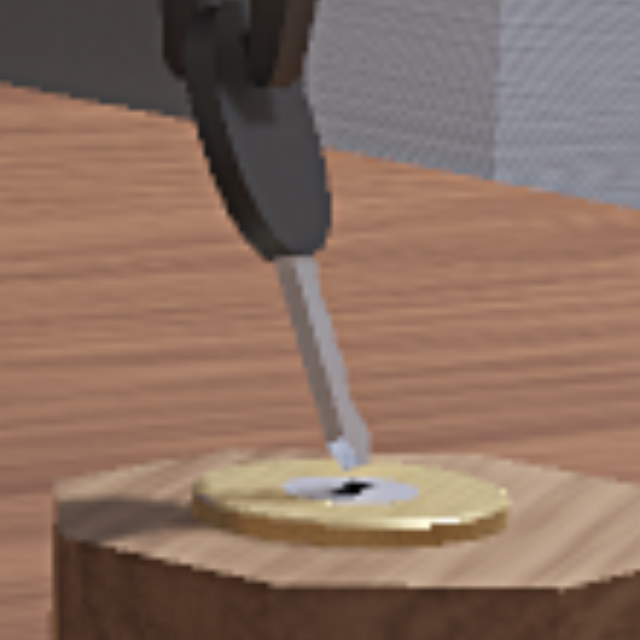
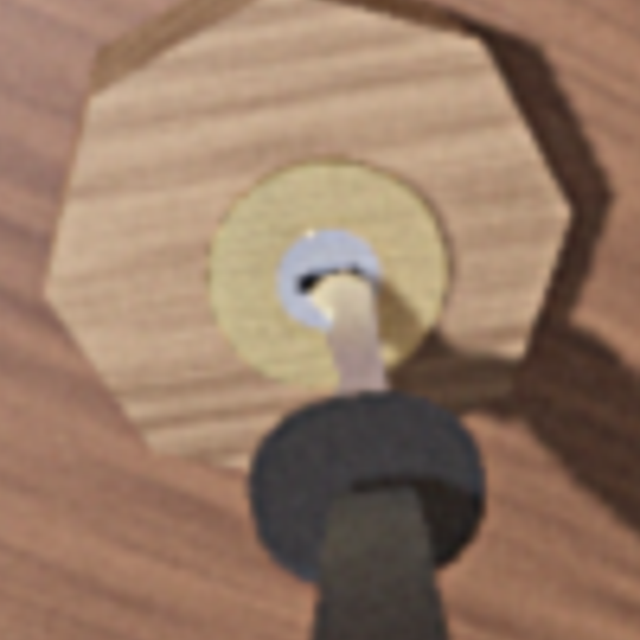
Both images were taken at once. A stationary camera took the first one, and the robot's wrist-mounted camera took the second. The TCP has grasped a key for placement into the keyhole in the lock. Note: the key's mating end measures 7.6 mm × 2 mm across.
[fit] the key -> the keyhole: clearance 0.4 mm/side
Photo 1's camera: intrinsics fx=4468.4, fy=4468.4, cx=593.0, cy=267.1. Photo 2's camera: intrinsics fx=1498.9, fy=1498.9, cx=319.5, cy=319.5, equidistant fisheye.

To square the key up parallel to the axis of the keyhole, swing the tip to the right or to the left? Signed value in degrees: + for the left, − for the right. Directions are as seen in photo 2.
9
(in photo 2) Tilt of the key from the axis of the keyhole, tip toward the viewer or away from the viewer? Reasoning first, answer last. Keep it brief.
Tip at (339, 279)
30 mm back along its center line: (362, 455)
If it were straight, that would be at (376, 374)
The difference has a component of 79.7 px away from the viewer
At about 7.99 px/mm, that's 79.7 / 7.99 = 10.0 mm
Its back end leans asin(10.0 / 30) = 19° that way, so its tip points toward the viewer
So: Toward
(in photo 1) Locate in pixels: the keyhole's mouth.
(350, 489)
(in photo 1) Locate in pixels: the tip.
(356, 467)
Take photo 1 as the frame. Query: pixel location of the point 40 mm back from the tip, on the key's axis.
(244, 79)
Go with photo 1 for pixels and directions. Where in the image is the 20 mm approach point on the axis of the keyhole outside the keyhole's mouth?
(359, 290)
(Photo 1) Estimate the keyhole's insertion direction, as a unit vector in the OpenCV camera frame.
[-0.05, 0.99, 0.15]
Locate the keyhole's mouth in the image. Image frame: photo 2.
(329, 279)
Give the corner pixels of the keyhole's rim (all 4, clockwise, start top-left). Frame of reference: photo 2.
(296, 275), (359, 265), (361, 284), (298, 294)
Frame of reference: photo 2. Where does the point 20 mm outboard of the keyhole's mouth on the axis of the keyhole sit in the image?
(351, 339)
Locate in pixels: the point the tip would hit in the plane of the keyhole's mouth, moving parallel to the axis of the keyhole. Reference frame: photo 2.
(337, 272)
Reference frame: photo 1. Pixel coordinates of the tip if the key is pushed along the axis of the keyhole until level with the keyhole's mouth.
(355, 492)
